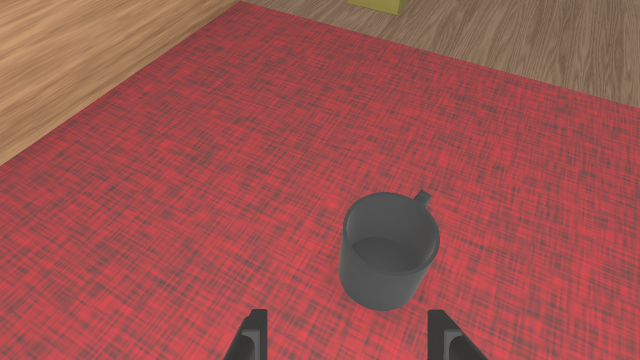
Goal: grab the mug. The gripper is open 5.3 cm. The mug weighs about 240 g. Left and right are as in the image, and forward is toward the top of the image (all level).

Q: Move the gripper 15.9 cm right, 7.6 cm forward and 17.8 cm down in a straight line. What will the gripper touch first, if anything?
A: Nothing
